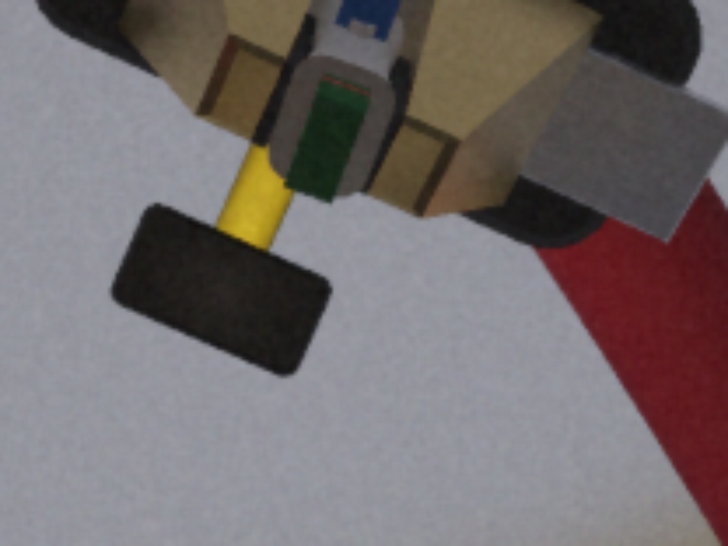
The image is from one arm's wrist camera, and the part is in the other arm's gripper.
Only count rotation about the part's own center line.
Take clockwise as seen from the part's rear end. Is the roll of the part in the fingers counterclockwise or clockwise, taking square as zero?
Clockwise
